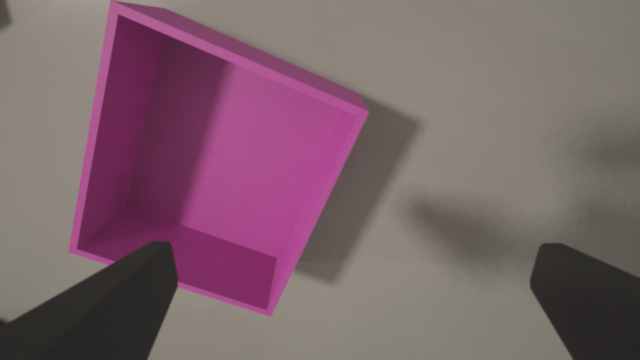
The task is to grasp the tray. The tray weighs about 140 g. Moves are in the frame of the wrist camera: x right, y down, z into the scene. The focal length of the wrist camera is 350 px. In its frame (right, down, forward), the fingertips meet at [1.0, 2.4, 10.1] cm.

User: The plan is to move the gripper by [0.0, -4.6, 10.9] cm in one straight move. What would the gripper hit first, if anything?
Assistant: Nothing
